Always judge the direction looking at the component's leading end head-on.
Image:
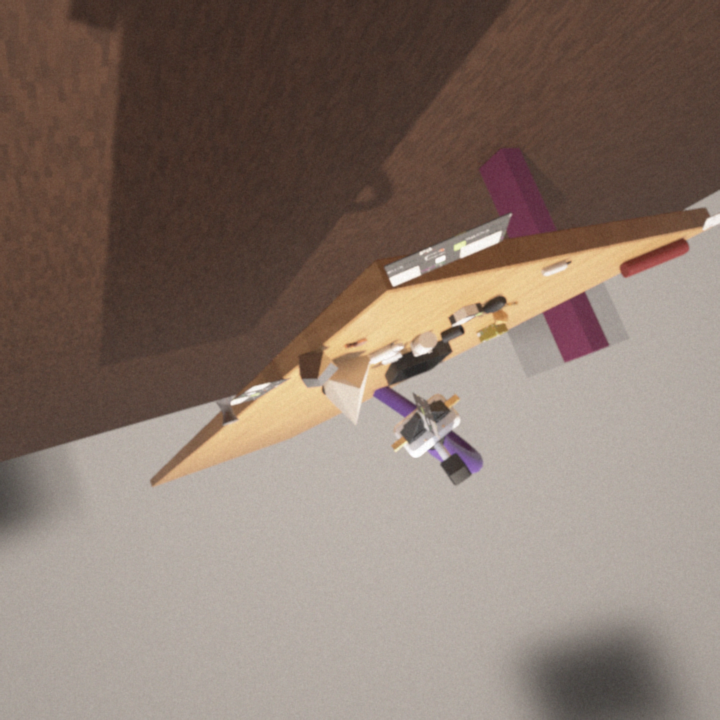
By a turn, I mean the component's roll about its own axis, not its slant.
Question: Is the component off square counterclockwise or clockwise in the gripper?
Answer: clockwise
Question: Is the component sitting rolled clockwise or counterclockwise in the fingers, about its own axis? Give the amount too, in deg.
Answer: clockwise, 18.4°
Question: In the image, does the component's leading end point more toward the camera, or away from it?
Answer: toward
